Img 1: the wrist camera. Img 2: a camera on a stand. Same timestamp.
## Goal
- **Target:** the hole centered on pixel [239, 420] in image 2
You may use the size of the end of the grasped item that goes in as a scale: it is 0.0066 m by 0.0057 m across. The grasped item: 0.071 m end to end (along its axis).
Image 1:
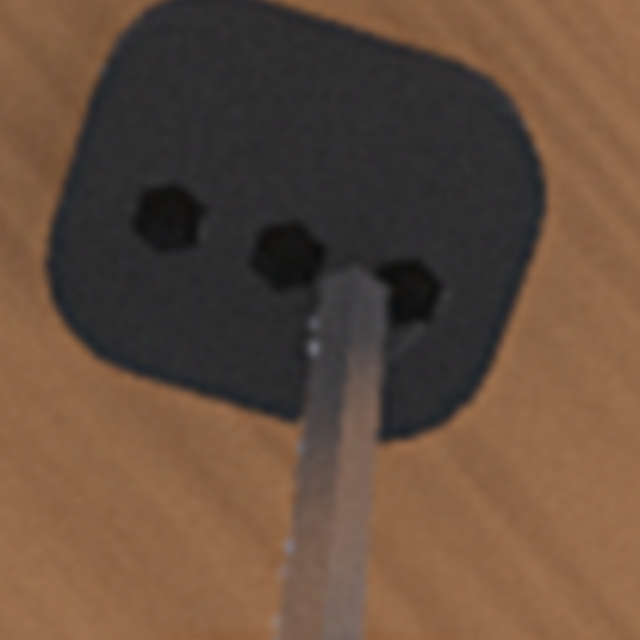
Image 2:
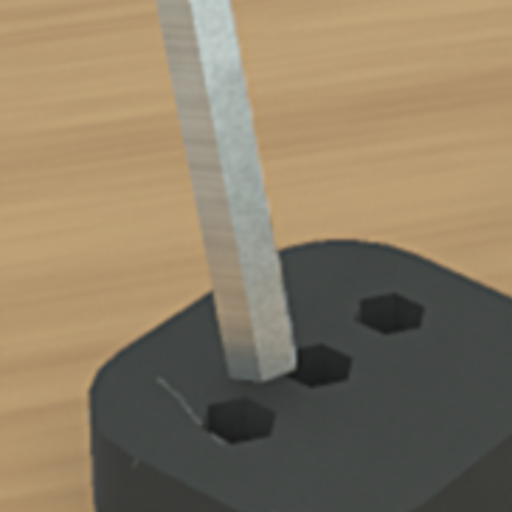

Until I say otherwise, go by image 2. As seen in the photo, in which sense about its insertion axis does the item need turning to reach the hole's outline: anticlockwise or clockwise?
clockwise

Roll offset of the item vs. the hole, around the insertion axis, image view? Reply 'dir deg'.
ccw 10

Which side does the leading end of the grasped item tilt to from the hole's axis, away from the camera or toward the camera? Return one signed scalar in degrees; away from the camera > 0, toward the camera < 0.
-8

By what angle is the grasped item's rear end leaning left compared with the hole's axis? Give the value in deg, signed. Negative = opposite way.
10

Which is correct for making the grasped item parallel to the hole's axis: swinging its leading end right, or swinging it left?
left

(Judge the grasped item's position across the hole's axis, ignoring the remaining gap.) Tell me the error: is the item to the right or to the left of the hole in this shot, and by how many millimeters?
To the right, 2 millimeters

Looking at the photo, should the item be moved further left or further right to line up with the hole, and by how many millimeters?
Further left, 2 mm

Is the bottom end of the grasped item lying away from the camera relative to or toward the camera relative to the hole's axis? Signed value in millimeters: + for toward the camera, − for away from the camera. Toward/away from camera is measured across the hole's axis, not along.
-4

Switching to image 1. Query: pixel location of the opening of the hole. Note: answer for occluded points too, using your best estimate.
(404, 292)

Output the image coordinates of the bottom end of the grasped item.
(351, 296)

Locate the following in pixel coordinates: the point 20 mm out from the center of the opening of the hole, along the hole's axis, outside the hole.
(415, 369)

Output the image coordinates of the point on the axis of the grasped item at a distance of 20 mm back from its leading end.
(339, 424)

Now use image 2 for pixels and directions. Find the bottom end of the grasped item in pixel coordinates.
(263, 368)

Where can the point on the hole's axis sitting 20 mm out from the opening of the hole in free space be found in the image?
(239, 222)

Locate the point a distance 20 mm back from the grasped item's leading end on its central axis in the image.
(223, 154)

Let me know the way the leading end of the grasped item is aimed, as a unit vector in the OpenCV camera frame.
[0.12, 0.83, 0.55]

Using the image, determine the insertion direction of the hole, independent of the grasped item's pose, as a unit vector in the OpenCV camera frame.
[-0.06, 0.75, 0.65]

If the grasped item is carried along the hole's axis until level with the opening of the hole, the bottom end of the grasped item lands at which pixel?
(263, 392)

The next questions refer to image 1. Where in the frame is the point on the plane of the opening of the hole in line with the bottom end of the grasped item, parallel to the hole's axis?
(351, 287)
